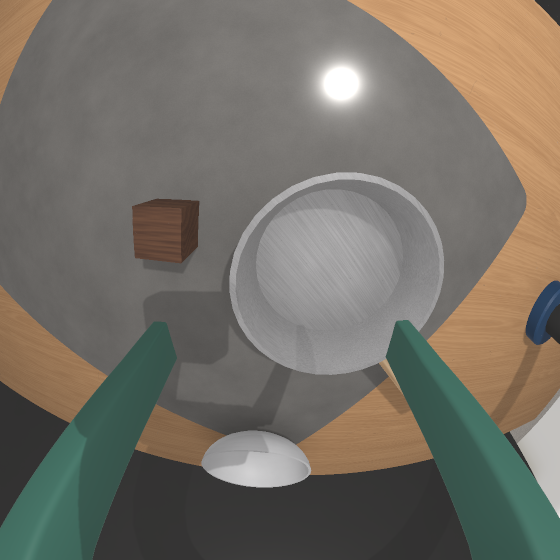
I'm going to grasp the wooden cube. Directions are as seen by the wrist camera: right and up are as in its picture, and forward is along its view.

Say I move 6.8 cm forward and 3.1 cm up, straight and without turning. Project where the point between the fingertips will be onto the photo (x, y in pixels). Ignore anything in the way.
(280, 264)

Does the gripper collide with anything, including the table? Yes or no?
No
